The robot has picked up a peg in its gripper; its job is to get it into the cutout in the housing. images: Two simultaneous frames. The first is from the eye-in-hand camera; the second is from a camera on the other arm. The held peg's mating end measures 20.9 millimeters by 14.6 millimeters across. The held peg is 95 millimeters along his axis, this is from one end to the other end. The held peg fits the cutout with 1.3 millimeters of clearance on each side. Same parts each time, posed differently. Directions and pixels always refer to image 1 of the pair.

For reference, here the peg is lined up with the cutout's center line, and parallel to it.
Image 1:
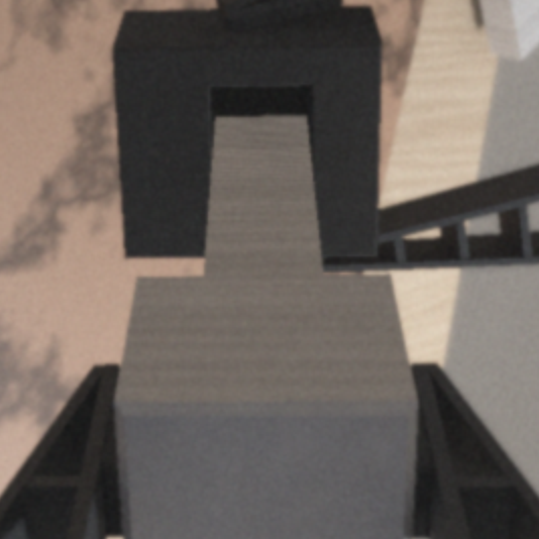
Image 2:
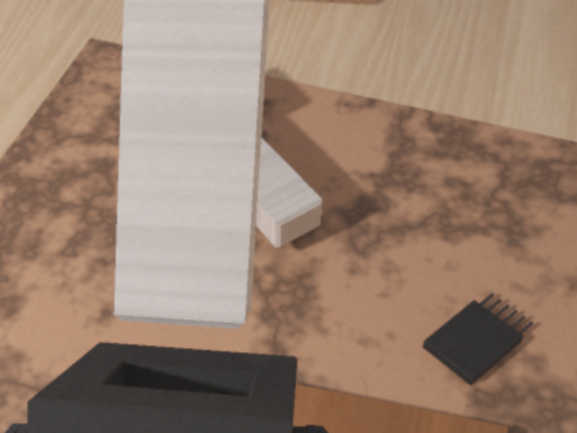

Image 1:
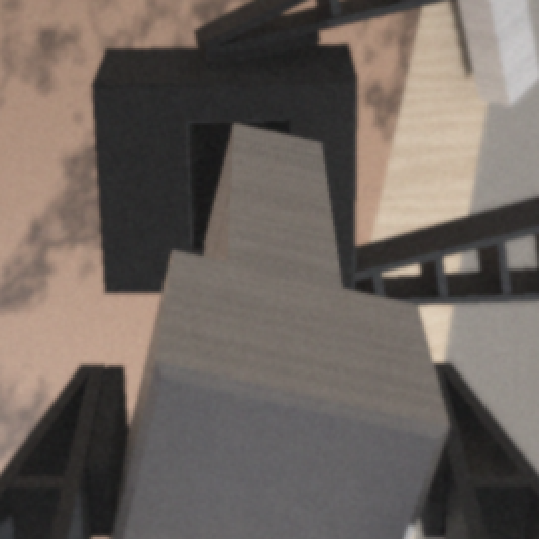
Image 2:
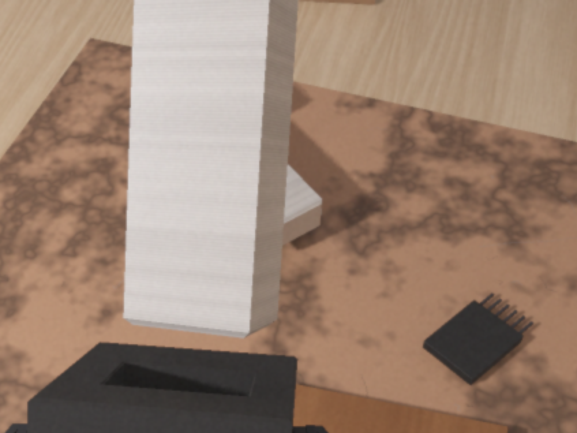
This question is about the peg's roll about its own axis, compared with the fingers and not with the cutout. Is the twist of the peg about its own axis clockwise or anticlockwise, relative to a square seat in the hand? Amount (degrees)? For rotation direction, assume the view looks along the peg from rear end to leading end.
14.4° clockwise
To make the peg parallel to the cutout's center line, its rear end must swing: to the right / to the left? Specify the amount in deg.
0.0°
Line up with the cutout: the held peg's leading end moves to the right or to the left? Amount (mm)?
3.9 mm left
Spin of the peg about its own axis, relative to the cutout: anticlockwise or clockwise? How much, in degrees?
14.4° clockwise
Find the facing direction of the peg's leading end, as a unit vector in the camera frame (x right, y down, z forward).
[0.06, -0.37, 0.93]
